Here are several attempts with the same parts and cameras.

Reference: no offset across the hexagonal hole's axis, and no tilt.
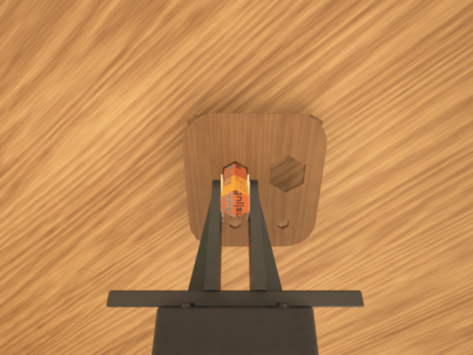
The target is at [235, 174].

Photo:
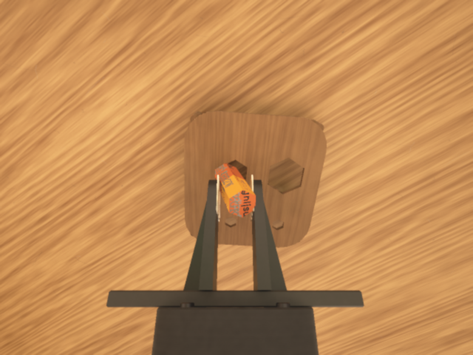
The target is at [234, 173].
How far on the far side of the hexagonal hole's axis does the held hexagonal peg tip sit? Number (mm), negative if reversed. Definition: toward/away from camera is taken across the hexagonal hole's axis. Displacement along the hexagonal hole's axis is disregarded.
0.3
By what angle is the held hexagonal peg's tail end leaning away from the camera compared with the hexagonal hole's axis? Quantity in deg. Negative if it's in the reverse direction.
0
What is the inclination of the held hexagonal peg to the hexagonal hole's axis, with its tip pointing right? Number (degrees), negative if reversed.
-14
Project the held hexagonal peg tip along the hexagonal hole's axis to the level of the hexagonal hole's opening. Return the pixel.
[225, 173]
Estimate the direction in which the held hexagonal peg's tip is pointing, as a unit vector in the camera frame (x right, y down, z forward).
[-0.24, -0.40, 0.88]
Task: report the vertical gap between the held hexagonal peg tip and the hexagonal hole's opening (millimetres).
1.7 mm

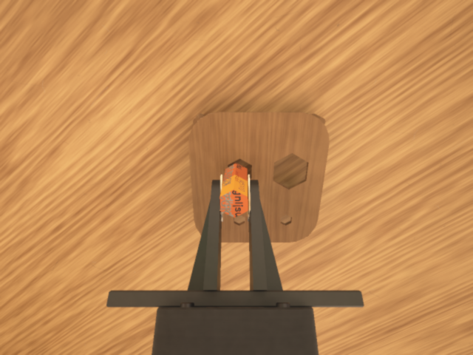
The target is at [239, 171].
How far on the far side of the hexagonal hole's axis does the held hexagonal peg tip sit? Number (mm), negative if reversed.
0.0
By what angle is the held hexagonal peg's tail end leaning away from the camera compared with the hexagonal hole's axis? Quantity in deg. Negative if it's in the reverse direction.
0
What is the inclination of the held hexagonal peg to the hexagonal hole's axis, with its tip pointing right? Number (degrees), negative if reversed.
2
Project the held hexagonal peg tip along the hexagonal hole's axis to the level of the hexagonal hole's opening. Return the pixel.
[236, 172]
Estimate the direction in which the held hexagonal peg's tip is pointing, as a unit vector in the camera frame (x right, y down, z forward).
[0.04, -0.40, 0.92]
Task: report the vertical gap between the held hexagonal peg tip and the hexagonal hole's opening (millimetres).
4.0 mm

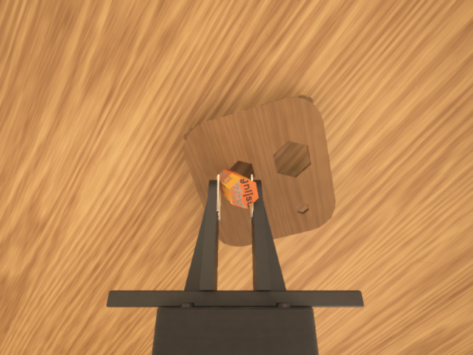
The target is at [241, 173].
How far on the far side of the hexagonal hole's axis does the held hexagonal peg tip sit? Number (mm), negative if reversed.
3.0
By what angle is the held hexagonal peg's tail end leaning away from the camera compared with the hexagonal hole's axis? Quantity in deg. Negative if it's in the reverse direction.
-13
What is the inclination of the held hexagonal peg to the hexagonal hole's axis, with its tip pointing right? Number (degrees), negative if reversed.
-14
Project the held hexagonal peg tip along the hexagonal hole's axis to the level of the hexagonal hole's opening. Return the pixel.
[227, 178]
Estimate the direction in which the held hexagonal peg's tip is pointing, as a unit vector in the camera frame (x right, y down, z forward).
[-0.24, -0.17, 0.96]
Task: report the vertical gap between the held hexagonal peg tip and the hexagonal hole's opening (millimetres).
4.3 mm

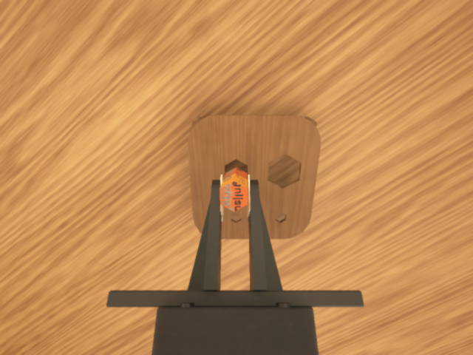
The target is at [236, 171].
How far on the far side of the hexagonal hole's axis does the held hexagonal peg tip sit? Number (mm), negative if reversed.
0.0
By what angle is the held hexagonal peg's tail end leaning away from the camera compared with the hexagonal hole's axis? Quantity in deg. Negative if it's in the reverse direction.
-10
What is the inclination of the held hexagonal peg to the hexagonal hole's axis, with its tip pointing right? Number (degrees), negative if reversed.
2
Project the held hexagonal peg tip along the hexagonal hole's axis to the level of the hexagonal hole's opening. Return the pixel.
[236, 171]
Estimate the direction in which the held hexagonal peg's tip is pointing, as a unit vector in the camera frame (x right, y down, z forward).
[0.04, -0.23, 0.97]
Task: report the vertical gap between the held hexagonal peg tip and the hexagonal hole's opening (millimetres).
12.1 mm

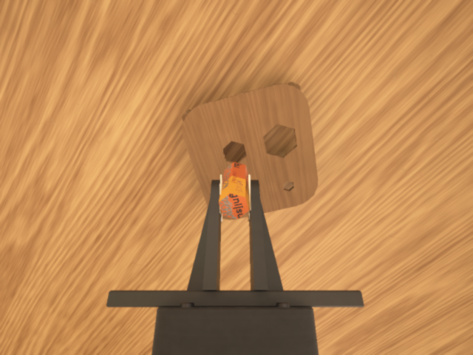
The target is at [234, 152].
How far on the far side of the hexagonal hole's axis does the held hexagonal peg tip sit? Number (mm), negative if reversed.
3.9
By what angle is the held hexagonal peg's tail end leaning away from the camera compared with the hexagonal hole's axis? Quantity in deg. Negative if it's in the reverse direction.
0
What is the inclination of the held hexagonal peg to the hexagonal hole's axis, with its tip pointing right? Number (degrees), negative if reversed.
3
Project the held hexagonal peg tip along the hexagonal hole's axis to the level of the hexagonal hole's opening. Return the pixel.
[236, 158]
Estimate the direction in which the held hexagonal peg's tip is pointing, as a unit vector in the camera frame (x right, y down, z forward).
[0.04, -0.46, 0.89]
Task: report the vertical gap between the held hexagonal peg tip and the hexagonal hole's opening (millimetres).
22.5 mm

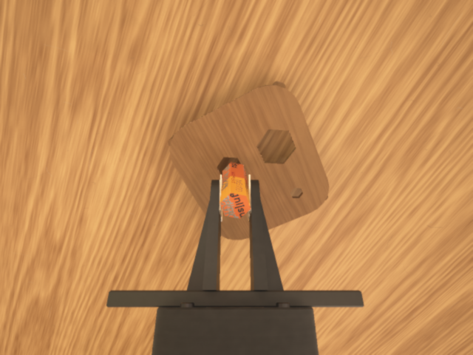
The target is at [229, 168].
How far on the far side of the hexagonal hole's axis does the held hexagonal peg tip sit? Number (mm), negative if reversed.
0.0
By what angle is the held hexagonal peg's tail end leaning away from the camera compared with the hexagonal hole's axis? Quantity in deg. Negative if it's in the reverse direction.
2
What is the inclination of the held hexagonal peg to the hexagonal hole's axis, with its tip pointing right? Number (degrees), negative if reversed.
0
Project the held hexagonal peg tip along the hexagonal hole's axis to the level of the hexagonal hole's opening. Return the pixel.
[234, 168]
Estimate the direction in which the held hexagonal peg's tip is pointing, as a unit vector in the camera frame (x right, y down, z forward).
[-0.01, -0.45, 0.90]
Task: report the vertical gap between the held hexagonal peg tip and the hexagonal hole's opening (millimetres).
6.8 mm

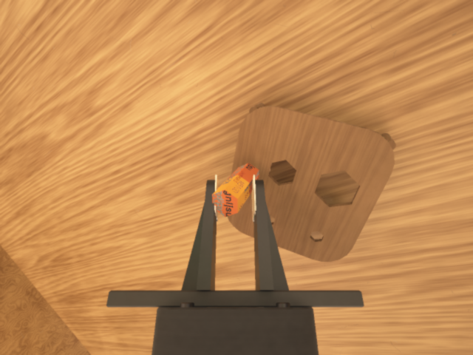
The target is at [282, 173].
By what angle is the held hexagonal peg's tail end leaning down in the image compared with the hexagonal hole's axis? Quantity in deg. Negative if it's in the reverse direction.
-1
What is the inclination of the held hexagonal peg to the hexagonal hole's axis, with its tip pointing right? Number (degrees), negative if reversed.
0
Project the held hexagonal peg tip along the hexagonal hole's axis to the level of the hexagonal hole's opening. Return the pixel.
[250, 171]
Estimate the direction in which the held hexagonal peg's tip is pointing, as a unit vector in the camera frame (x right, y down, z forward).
[0.34, -0.40, 0.85]
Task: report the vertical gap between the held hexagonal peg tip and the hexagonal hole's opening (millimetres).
4.0 mm
